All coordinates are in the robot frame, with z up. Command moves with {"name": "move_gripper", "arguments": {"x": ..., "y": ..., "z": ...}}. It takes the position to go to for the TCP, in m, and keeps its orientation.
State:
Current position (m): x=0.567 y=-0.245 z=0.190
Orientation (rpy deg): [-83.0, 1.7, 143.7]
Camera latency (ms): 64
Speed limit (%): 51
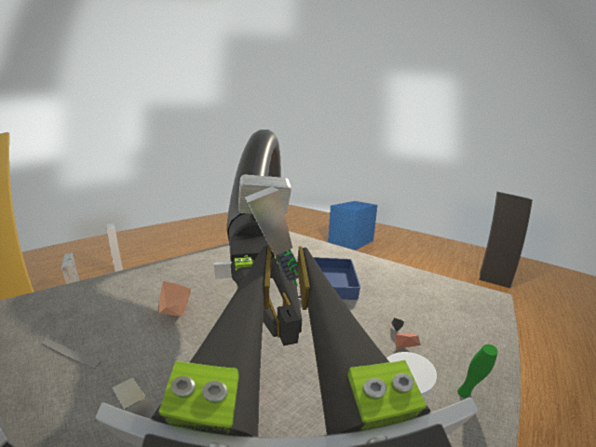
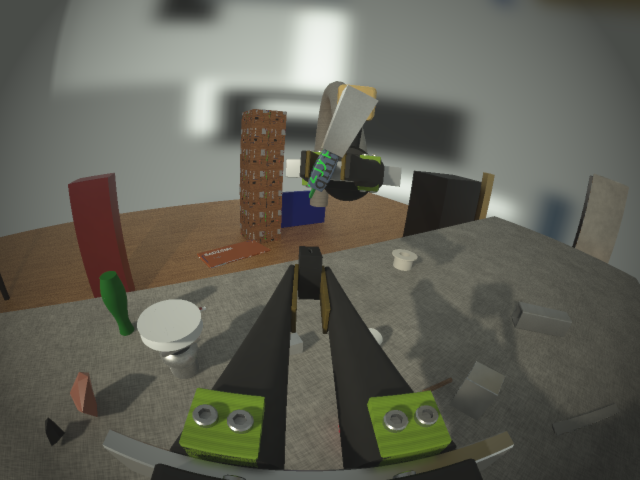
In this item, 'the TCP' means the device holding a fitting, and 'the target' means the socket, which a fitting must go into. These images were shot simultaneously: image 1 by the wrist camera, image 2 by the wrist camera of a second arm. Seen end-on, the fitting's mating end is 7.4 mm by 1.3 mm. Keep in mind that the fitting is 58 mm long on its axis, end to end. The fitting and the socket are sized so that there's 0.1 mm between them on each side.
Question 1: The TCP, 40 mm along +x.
{"name": "move_gripper", "arguments": {"x": 0.607, "y": -0.245, "z": 0.190}}
